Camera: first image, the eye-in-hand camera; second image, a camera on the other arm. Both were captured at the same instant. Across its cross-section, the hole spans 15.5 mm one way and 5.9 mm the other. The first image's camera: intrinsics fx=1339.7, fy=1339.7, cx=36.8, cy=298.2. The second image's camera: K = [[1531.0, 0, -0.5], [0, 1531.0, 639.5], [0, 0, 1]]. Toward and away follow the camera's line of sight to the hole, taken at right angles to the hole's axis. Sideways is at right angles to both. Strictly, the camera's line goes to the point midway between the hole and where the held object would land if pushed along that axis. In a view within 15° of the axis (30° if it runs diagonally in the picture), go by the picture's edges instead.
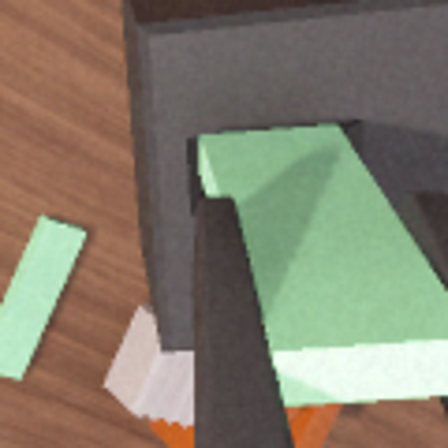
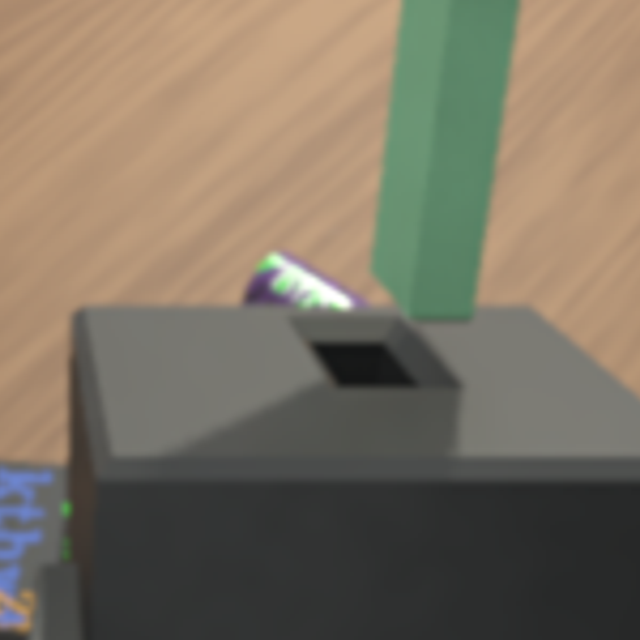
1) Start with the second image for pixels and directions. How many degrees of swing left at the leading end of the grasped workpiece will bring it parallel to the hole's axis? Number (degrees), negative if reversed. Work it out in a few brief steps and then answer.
Leading end at (418, 297)
10 mm back along its center line: (436, 156)
If it were straight, that would be at (435, 156)
The difference has a component of 1.1 px right
At about 14.66 px/mm, that's 1.1 / 14.66 = 0.1 mm
Its tail end leans asin(0.1 / 10) = 1° that way, so its leading end points left
Answer: -1
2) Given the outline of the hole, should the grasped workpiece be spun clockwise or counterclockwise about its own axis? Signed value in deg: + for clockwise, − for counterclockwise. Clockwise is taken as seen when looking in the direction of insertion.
-1
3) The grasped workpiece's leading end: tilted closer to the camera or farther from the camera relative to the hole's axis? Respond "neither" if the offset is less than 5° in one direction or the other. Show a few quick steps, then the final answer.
Leading end at (418, 297)
10 mm back along its center line: (436, 156)
If it were straight, that would be at (435, 156)
The difference has a component of 0.3 px farther from the camera
At about 2.37 px/mm, that's 0.3 / 2.37 = 0.1 mm
Its tail end leans asin(0.1 / 10) = 1° that way, so its leading end points closer to the camera
Answer: neither
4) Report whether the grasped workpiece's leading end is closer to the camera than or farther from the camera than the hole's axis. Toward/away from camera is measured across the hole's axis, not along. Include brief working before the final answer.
The second image: leading end at (418, 297), hole at (368, 348)
The first image: leading end at (267, 149), hole at (275, 169)
Let g be the gap along the axis, d the offset away from the second image's camera, and s the offset to the right in the second image
s ≈ 3.1 mm
In the second image it looks 3.9 mm out along the axis: 0.96 g + 0.27 d = 3.9
In the first image it looks 0.1 mm across the axis (right is positive): -0.8 d + 0.6 s = 0.1
Solving: g = 3.4 mm, d = 2.2 mm
Answer: Farther
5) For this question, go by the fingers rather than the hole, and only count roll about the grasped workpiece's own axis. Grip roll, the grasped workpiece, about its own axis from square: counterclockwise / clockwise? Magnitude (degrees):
Counterclockwise, 4°
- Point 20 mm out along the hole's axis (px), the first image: (312, 243)
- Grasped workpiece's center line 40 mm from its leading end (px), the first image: (349, 319)
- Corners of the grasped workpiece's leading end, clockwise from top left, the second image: (369, 275), (426, 275), (472, 323), (408, 322)
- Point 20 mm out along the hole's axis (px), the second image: (400, 60)
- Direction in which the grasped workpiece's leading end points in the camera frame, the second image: [-0.01, 0.90, 0.45]
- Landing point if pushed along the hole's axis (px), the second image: (412, 344)
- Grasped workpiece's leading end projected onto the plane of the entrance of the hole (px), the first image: (262, 138)
